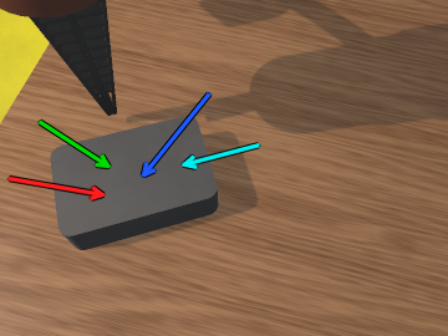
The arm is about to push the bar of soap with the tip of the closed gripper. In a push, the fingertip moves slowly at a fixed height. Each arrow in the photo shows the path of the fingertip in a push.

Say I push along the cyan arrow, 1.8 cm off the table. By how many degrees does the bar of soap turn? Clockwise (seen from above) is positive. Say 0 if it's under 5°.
0
